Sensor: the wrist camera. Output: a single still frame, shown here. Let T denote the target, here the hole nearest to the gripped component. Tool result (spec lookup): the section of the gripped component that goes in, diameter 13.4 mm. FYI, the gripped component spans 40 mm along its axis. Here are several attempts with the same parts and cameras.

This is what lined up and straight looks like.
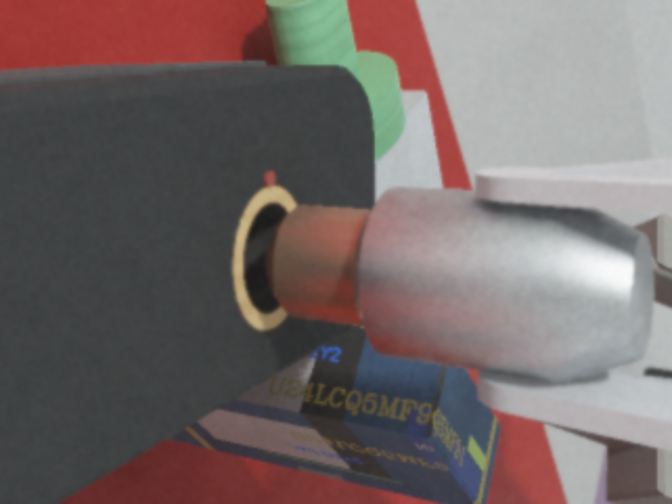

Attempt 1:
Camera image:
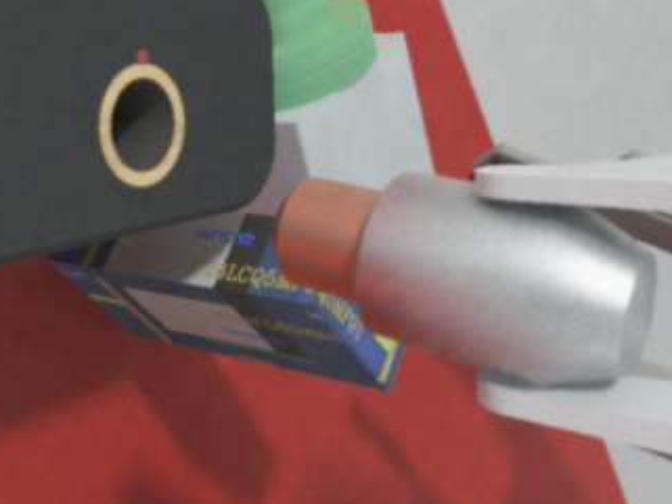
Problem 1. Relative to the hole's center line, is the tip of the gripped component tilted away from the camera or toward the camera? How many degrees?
toward, 4°
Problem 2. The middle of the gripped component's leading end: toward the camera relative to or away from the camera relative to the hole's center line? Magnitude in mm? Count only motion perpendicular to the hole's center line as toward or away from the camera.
toward, 2 mm
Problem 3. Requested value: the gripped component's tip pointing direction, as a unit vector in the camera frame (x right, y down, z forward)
[-0.78, -0.14, 0.61]

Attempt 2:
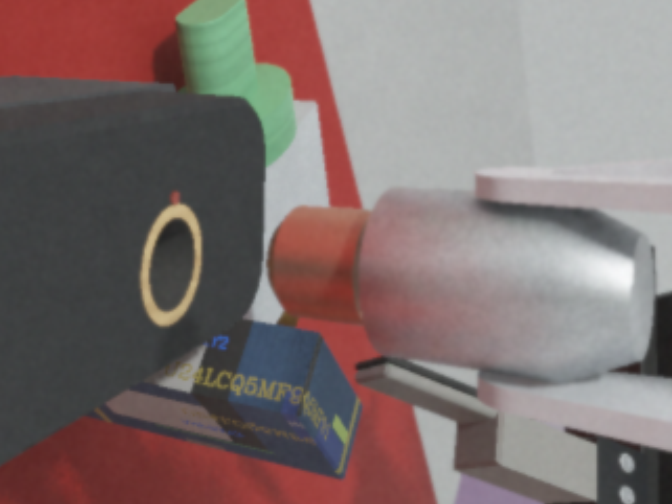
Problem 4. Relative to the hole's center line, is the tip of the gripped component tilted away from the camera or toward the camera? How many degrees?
away, 6°
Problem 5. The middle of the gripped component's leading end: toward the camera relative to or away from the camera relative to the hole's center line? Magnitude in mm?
toward, 14 mm
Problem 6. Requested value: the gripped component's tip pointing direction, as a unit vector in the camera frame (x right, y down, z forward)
[-0.82, 0.00, 0.57]

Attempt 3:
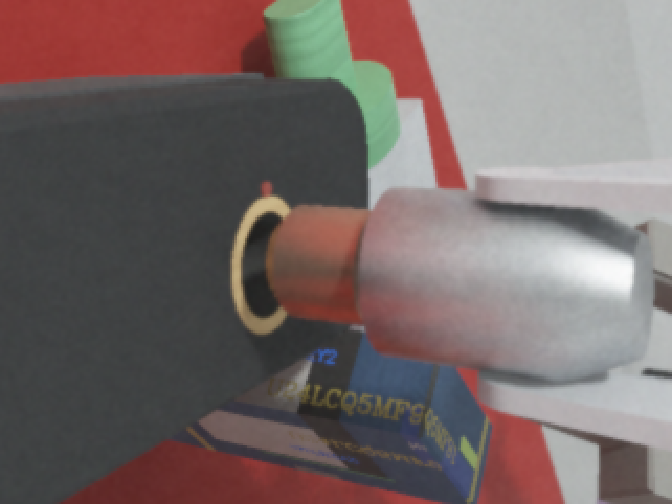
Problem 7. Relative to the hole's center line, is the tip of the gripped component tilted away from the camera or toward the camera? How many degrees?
0°
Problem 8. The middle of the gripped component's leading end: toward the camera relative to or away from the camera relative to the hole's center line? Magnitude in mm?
toward, 5 mm
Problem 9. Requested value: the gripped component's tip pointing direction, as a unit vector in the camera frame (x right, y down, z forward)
[-0.82, 0.00, 0.57]

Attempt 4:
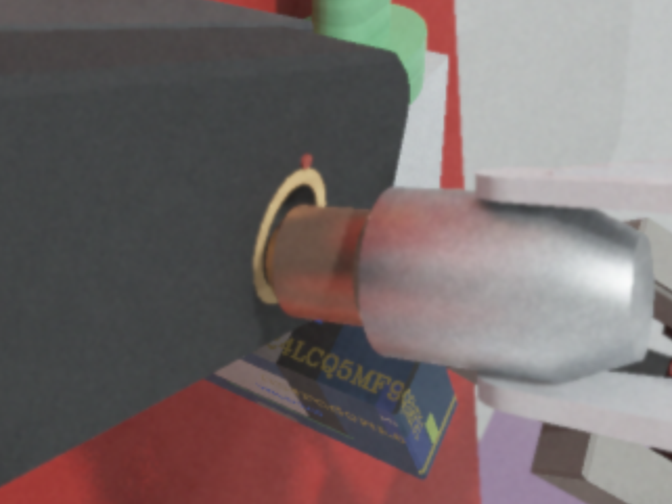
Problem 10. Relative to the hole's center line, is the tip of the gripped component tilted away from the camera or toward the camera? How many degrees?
away, 5°
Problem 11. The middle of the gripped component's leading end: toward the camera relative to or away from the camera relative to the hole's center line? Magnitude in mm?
toward, 3 mm
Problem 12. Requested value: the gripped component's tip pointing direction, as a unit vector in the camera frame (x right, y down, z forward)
[-0.82, 0.00, 0.57]

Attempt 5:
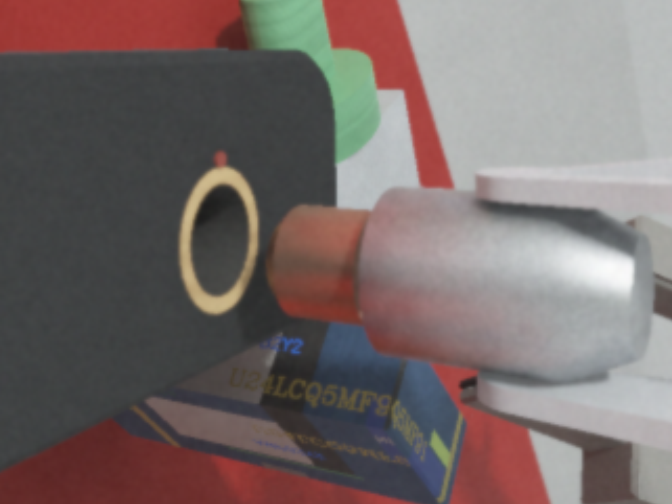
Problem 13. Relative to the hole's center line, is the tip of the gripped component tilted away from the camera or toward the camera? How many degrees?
0°
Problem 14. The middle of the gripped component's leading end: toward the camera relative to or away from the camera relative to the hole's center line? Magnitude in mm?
away, 6 mm
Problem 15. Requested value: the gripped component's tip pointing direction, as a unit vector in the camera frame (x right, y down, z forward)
[-0.82, 0.00, 0.57]
